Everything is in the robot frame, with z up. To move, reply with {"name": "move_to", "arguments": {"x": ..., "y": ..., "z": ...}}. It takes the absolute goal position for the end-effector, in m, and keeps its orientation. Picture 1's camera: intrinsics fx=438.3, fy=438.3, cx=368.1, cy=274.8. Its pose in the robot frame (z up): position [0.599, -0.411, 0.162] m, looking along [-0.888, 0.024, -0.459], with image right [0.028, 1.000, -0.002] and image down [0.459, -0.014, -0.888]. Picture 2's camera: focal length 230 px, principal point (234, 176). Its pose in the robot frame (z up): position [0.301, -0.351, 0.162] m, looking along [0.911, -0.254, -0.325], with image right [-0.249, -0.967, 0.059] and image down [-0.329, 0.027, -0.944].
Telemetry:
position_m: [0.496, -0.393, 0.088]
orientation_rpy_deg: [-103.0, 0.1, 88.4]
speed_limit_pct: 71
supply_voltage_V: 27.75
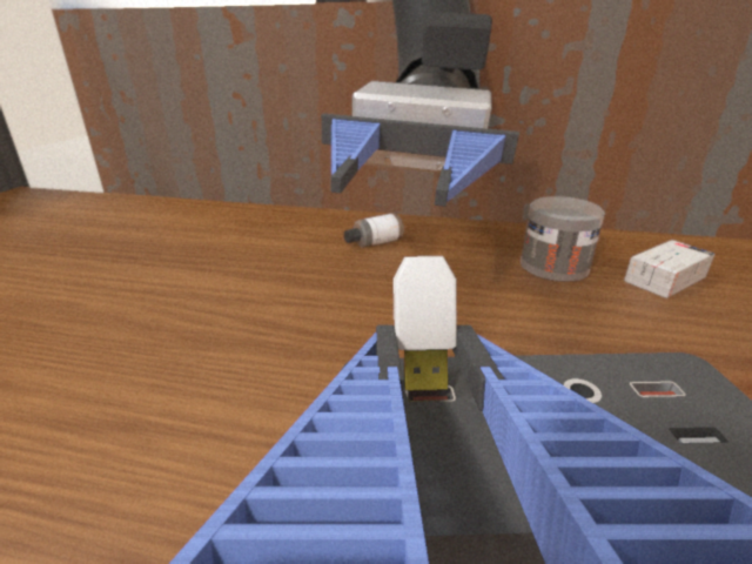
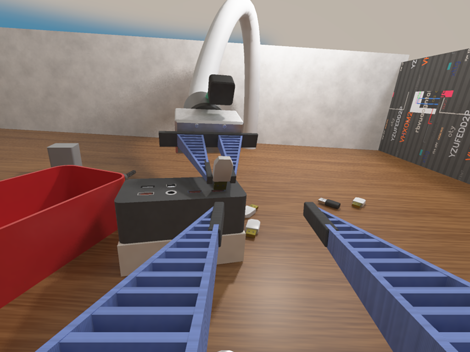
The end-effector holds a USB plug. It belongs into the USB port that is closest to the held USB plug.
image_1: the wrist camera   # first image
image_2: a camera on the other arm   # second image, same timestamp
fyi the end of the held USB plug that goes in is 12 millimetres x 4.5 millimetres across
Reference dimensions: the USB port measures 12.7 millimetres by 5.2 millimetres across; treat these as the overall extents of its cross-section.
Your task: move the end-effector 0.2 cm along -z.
{"name": "move_to", "arguments": {"x": 0.496, "y": -0.393, "z": 0.086}}
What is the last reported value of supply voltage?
27.75 V
